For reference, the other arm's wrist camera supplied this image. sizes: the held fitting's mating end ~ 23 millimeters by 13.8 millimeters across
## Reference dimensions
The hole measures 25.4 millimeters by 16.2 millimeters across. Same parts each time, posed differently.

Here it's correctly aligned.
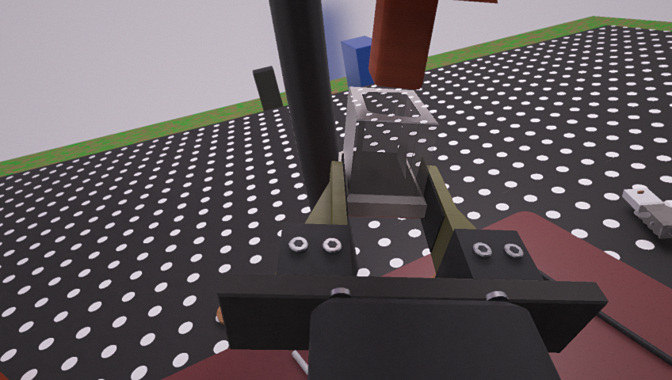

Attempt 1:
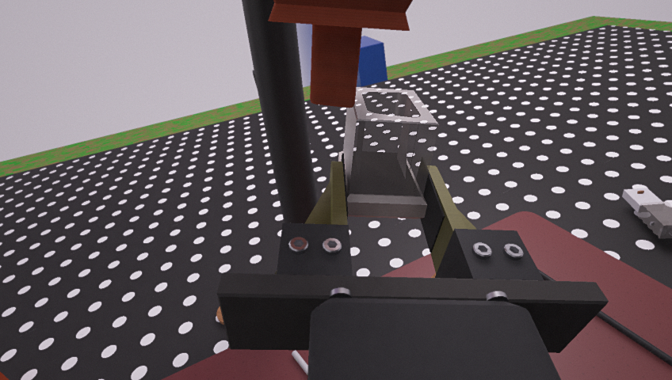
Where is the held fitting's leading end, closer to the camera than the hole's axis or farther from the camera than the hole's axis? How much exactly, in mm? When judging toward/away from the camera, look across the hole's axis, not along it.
Farther, 0.9 mm
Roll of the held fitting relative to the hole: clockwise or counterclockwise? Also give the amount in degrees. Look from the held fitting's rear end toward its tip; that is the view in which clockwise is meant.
0°
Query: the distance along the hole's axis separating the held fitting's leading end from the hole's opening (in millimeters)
0.1 mm

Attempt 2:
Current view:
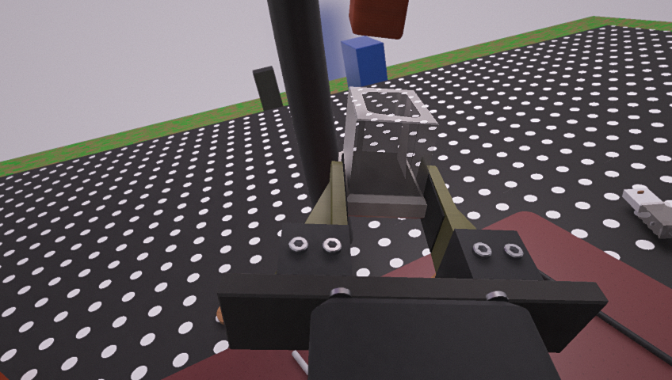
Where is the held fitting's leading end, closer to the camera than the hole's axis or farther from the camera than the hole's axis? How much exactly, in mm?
Closer, 1.3 mm
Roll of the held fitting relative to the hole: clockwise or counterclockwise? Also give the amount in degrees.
0°
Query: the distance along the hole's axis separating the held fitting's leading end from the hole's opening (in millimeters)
22.0 mm

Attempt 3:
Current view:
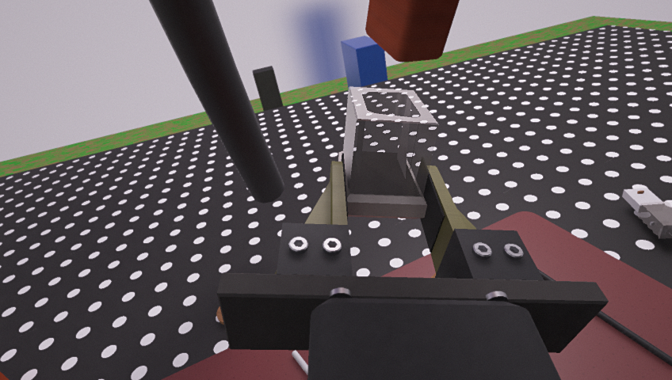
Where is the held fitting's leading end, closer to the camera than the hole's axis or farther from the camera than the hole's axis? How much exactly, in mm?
Closer, 5.5 mm
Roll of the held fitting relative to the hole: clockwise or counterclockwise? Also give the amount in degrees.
Counterclockwise, 26°
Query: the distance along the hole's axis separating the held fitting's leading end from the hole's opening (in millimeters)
19.2 mm

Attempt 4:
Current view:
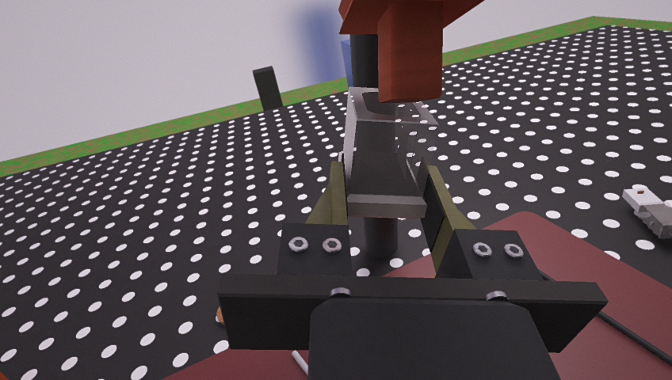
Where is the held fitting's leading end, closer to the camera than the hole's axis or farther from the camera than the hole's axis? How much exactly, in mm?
Closer, 8.3 mm
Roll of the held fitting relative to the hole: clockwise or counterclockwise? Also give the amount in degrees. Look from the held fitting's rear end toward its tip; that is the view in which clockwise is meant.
Counterclockwise, 3°
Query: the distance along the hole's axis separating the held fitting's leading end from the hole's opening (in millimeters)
3.9 mm

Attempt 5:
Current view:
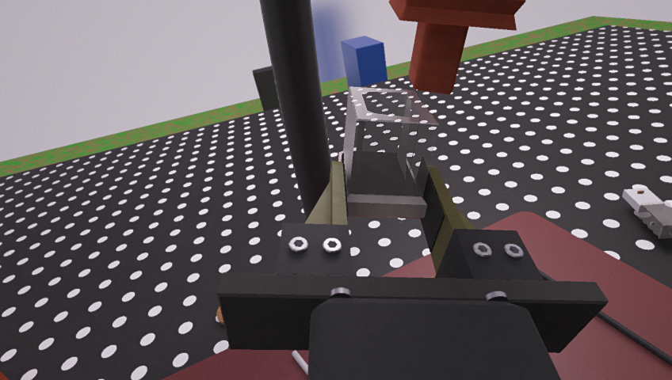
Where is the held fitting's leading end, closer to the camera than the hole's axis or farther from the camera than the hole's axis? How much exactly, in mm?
Farther, 27.0 mm
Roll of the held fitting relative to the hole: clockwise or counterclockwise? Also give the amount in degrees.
Clockwise, 5°
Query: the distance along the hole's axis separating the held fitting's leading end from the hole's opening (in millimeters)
1.0 mm

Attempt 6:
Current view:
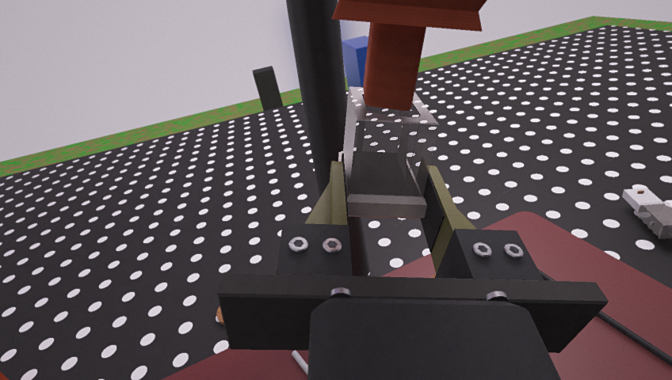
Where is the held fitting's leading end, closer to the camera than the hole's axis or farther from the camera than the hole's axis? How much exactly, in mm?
Closer, 3.0 mm
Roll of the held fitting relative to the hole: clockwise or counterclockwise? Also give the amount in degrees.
Clockwise, 4°
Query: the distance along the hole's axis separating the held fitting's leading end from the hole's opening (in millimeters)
2.4 mm

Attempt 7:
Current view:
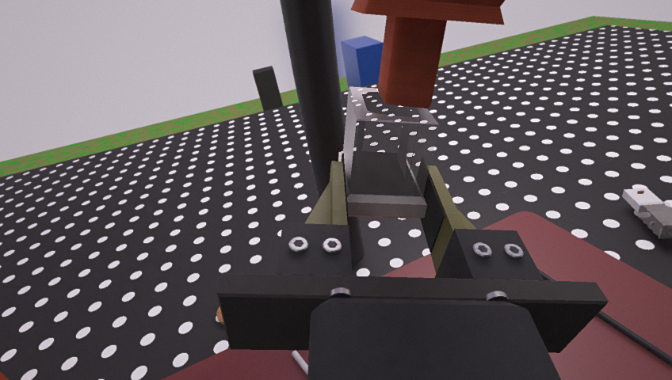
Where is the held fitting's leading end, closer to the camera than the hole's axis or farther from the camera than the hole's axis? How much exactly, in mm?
Farther, 0.8 mm
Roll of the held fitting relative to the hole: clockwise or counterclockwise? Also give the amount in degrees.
Clockwise, 1°
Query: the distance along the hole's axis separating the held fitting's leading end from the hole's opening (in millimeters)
1.6 mm
